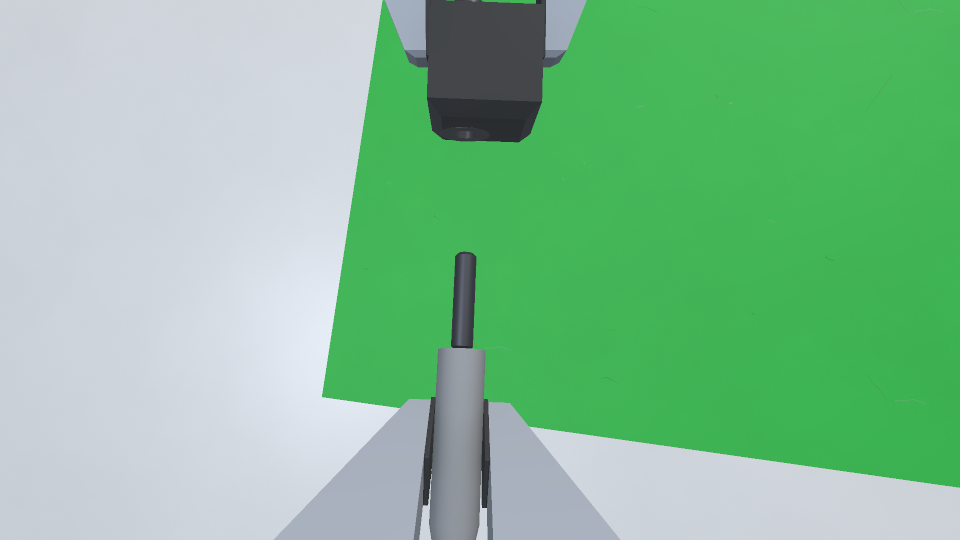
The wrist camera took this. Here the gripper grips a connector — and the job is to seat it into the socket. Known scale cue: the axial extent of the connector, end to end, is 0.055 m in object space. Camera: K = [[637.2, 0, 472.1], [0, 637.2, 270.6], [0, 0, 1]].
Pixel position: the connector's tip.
[466, 253]

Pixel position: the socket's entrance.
[464, 134]

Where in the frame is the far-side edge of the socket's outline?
[464, 137]

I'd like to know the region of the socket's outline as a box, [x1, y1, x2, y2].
[452, 130, 477, 138]

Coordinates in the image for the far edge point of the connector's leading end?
[465, 255]

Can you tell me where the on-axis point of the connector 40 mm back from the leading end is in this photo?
[456, 476]

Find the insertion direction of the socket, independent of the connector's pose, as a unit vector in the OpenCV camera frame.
[0.03, -1.00, 0.07]

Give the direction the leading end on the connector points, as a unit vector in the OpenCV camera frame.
[0.04, -0.98, 0.20]

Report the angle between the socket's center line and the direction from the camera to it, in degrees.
74 degrees

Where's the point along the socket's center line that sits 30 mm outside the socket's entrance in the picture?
[459, 291]

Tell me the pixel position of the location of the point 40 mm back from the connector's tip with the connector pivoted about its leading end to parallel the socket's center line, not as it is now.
[458, 471]

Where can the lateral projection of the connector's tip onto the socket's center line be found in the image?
[460, 253]

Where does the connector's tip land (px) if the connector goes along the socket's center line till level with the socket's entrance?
[470, 133]

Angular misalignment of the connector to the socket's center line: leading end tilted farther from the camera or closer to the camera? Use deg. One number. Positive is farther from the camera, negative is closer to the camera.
+7

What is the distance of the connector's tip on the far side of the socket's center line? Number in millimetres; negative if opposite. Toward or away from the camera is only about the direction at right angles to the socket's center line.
-1
